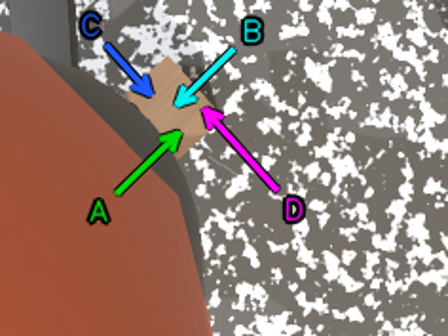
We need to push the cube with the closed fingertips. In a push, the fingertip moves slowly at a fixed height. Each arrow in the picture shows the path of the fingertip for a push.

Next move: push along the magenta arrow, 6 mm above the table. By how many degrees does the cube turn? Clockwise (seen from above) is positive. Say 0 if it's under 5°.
-36
